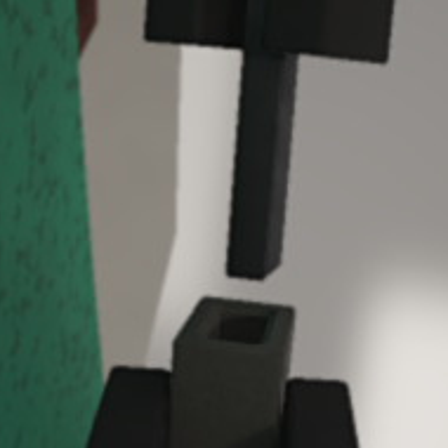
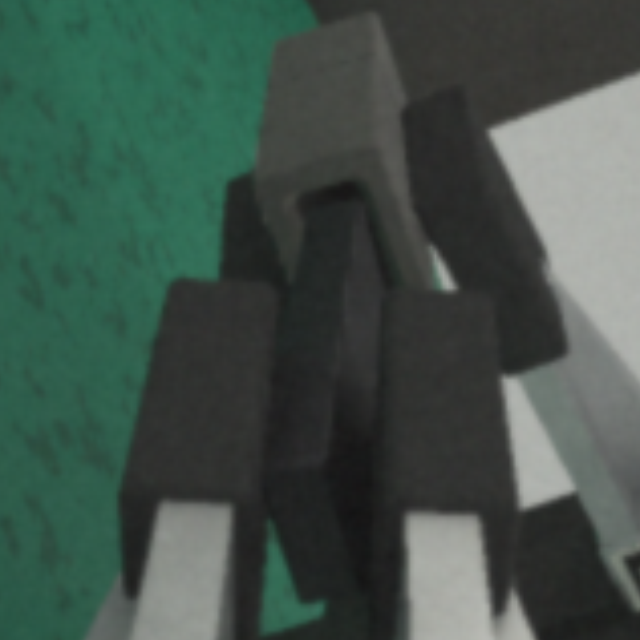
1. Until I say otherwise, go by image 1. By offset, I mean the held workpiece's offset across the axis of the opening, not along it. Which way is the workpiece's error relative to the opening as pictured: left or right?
Right
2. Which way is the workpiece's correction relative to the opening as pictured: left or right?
Left
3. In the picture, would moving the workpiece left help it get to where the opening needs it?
Yes
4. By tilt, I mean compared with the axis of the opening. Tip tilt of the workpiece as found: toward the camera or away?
As found, the tip is tilted 5° toward the camera.
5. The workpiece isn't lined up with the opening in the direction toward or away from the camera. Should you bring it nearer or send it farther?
Nearer
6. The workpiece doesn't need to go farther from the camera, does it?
No, it doesn't.
